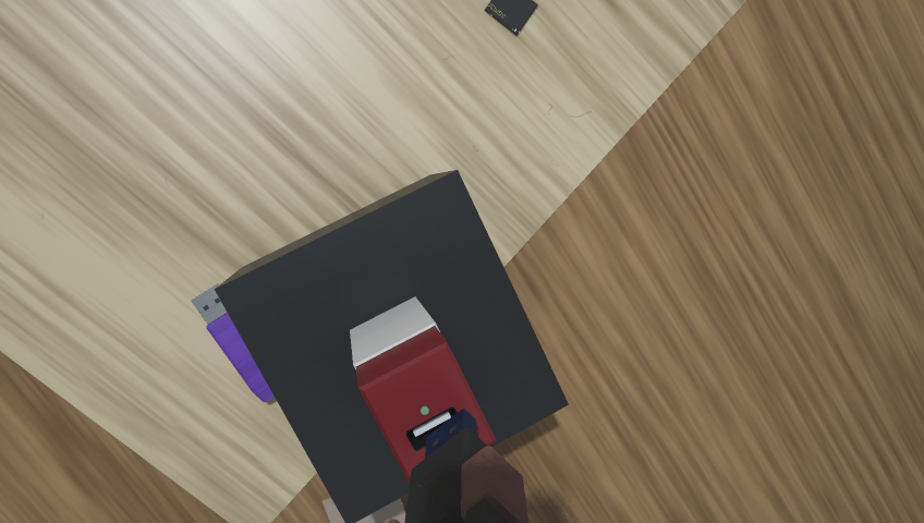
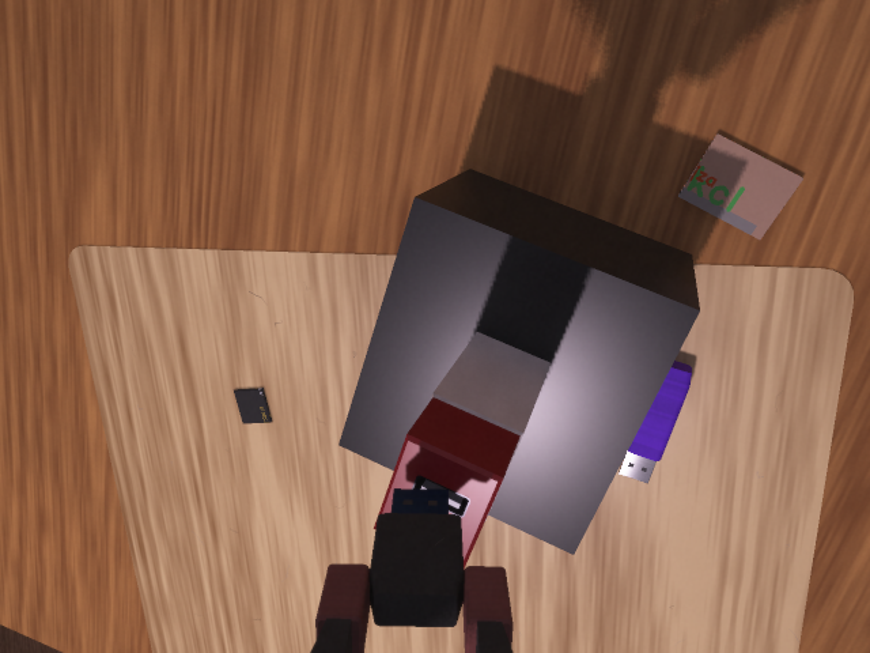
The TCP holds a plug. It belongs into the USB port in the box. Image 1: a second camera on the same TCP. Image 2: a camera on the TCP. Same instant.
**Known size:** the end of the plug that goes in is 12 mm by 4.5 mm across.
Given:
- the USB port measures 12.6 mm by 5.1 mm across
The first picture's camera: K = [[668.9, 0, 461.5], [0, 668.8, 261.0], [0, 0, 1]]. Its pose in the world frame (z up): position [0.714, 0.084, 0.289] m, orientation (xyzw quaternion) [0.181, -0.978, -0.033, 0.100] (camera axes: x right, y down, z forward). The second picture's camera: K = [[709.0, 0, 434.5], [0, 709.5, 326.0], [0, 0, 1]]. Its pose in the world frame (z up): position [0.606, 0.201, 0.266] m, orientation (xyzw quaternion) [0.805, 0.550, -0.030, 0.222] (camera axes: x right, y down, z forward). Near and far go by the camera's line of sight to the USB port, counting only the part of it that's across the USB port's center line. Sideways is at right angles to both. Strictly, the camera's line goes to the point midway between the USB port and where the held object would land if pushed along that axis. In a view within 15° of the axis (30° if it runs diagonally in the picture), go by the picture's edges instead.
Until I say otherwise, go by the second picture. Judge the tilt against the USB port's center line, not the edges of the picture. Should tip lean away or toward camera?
toward
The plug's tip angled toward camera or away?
away
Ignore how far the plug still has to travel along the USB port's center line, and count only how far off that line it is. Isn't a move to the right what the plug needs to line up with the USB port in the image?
Yes
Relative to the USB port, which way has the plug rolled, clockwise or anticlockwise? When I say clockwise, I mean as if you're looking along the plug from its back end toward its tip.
Anticlockwise
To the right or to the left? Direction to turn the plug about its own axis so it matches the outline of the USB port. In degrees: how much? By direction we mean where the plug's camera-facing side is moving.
Right, 18°
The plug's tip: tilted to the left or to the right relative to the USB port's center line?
Left
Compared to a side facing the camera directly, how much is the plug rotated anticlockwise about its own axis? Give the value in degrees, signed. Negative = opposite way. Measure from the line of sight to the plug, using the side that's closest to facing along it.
+2
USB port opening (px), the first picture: (434, 429)
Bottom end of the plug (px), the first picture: (451, 428)
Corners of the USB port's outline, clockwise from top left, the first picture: (406, 432), (453, 407), (462, 425), (415, 450)
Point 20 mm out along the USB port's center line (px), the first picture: (448, 461)
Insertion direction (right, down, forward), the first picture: [-0.18, -0.10, 0.98]
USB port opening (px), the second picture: (440, 496)
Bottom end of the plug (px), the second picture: (420, 497)
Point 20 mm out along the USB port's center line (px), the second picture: (411, 550)
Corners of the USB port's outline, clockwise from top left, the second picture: (418, 475), (469, 499), (462, 516), (411, 493)
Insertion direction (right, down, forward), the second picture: [0.29, -0.32, 0.90]
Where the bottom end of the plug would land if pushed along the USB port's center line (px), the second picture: (426, 488)
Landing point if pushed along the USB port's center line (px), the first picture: (448, 423)
